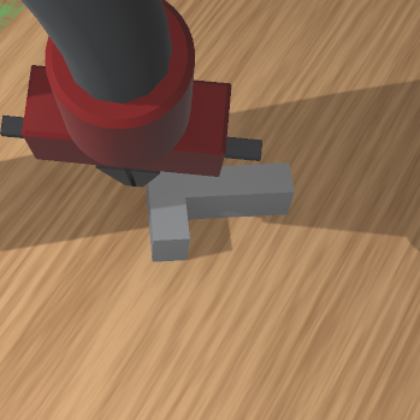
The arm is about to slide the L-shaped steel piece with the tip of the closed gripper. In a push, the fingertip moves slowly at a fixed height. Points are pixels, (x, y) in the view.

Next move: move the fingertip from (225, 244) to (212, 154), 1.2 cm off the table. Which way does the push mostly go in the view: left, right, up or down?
up

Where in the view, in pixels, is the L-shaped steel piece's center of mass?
(206, 201)

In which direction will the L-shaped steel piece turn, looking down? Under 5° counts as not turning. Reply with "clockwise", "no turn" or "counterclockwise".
counterclockwise
